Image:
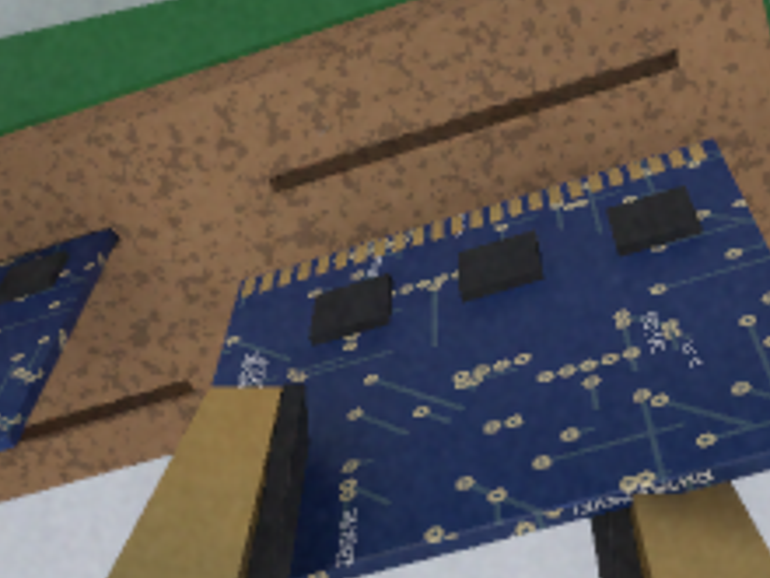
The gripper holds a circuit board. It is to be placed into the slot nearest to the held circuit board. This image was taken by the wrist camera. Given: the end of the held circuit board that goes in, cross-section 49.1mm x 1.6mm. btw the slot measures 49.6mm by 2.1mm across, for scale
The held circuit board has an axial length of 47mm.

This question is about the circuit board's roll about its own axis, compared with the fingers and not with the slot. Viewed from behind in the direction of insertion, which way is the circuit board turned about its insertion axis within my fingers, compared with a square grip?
Anticlockwise
